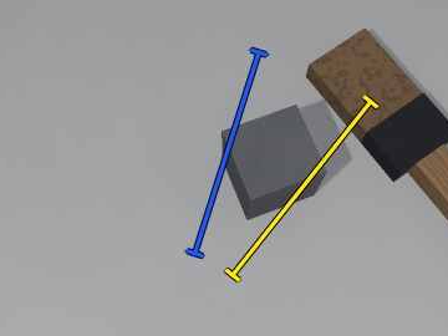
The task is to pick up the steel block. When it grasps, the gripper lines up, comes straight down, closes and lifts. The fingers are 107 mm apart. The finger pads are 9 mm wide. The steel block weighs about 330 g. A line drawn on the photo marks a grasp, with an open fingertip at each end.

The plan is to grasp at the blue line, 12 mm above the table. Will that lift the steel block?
No
